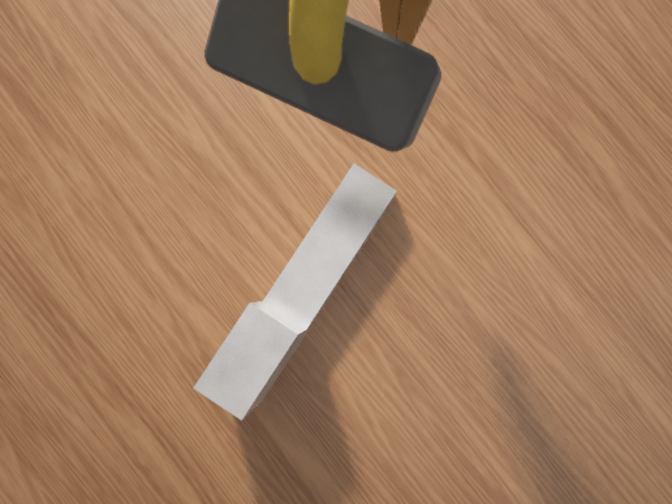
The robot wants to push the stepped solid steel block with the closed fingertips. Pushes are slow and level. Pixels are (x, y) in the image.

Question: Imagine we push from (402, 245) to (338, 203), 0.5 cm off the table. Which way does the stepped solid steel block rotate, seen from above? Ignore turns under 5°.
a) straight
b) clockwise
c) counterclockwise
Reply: c

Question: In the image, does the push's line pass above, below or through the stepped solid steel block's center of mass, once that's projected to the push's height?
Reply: Above it

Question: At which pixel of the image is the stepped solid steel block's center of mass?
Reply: (287, 310)

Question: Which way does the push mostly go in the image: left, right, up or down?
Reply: left
